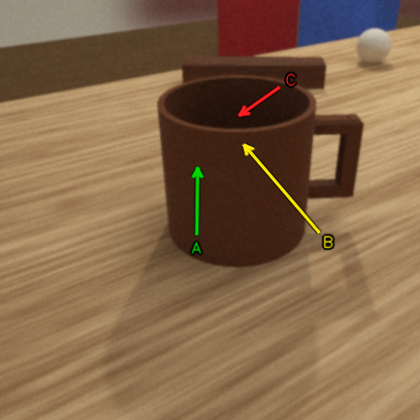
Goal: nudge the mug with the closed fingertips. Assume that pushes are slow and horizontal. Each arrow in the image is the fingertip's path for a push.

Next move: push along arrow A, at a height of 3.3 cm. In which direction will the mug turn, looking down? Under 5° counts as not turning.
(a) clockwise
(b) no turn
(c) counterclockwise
a
